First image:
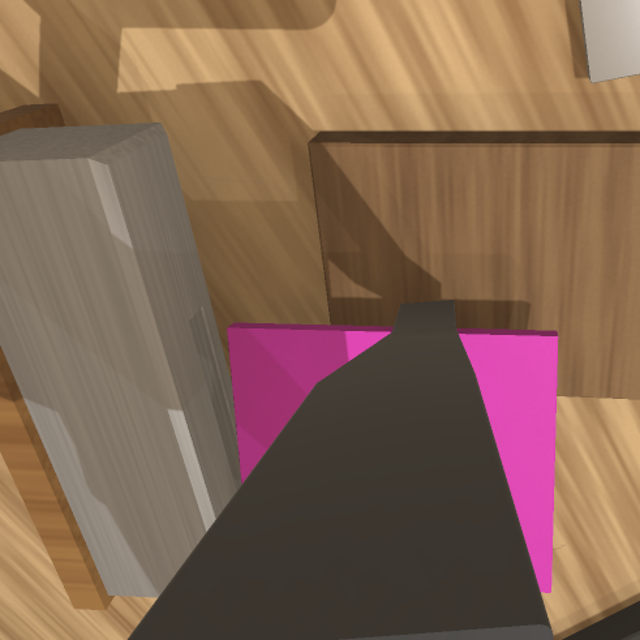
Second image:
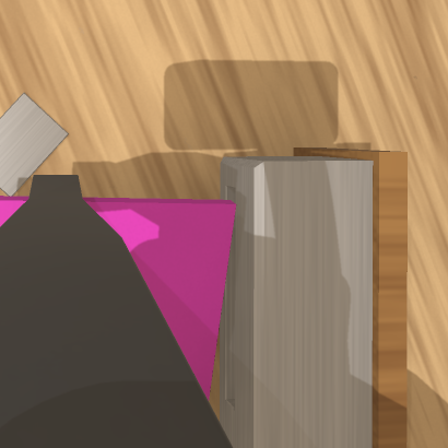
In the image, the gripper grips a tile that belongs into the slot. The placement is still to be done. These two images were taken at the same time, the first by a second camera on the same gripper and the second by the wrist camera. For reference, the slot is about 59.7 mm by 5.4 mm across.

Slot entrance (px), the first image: (227, 428)
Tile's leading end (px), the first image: (241, 452)
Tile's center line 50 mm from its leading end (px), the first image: (473, 463)
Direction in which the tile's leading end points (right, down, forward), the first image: [-0.99, -0.01, 0.11]
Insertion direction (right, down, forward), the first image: [-0.99, 0.02, 0.12]
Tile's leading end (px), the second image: (219, 306)
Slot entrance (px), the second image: (230, 295)
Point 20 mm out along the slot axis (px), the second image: (160, 299)
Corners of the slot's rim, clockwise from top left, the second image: (225, 186), (234, 188), (234, 409), (225, 399)
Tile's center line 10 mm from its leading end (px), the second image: (182, 307)
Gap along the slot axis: 0.0066 m
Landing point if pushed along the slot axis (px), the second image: (243, 305)
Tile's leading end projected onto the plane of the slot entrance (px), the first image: (212, 451)
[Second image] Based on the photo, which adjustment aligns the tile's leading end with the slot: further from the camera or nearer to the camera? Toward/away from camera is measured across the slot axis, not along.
Further
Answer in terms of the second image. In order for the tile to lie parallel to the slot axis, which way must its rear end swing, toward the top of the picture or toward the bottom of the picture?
Down
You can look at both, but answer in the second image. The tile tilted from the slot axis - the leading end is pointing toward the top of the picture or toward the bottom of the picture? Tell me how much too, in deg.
Down, 2°
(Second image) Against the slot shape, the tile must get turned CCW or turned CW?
CCW
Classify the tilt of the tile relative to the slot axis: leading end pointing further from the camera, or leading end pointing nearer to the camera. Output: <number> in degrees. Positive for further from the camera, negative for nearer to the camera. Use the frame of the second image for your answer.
+1
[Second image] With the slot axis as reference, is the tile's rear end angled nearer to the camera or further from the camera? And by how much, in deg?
Nearer, 1°
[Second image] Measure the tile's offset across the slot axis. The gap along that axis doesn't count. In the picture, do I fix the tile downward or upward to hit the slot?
Fix it upward in the picture.
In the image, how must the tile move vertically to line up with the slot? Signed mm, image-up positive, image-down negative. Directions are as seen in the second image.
+2.6 mm
